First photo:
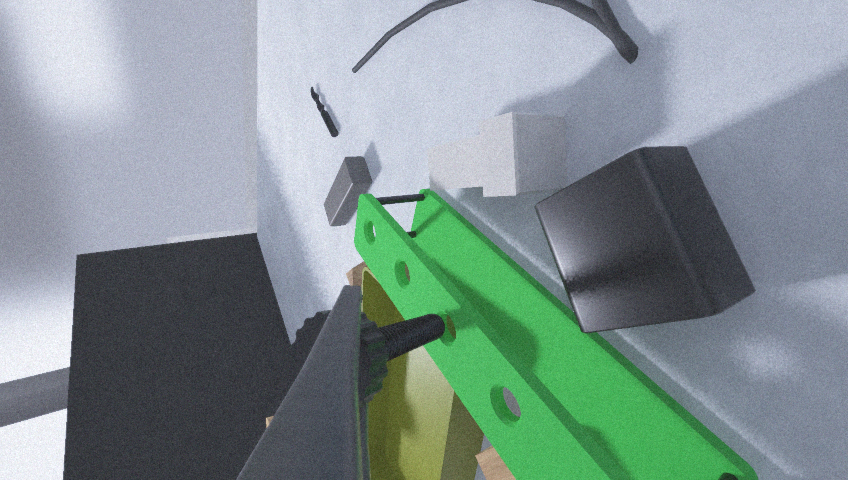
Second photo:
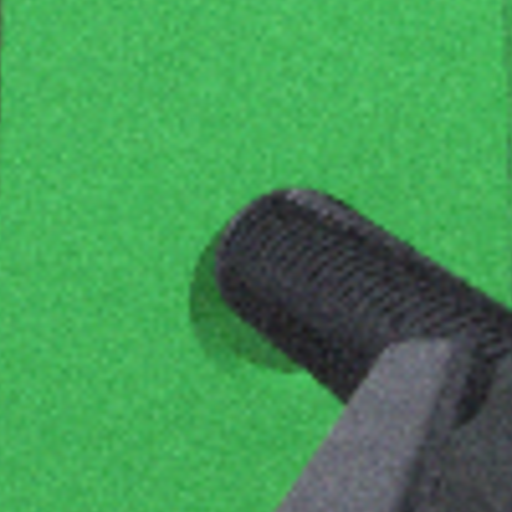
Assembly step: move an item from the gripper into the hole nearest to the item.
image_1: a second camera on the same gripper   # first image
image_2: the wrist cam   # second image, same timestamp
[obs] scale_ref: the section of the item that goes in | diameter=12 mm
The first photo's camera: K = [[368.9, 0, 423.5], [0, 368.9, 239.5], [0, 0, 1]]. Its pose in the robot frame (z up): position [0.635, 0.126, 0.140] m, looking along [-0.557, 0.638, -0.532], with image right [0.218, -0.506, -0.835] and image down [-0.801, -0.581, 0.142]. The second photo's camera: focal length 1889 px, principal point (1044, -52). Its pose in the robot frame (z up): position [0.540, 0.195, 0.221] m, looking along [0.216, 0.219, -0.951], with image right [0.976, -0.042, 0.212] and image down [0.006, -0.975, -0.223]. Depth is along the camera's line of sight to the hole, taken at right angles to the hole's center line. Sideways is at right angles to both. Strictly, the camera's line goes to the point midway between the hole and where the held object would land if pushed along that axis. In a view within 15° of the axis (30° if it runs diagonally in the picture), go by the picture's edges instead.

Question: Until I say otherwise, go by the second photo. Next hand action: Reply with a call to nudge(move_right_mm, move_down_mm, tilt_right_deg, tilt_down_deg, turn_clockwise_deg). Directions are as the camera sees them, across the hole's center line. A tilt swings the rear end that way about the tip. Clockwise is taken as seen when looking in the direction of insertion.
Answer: nudge(0.0, 3.0, -28, -17, 0)
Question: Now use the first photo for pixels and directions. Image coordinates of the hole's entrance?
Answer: (445, 328)
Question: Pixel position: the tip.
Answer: (433, 326)
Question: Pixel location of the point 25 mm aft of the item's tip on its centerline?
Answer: (407, 335)
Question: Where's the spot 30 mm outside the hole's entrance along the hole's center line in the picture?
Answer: (385, 348)
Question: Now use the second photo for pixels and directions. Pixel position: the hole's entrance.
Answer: (291, 293)
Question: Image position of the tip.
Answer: (286, 253)
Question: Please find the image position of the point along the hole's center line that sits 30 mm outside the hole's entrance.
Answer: (218, 272)
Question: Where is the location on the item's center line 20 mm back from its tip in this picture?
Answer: (376, 320)
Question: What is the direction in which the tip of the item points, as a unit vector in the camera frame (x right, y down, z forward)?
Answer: [-0.64, -0.12, 0.76]
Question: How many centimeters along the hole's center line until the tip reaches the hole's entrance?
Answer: 0.44 cm
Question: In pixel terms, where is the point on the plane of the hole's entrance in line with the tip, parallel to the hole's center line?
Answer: (295, 257)
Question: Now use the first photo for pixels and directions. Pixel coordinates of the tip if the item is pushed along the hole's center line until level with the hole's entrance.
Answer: (441, 323)
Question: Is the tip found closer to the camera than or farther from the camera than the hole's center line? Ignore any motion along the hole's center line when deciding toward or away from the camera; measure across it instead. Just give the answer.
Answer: Farther
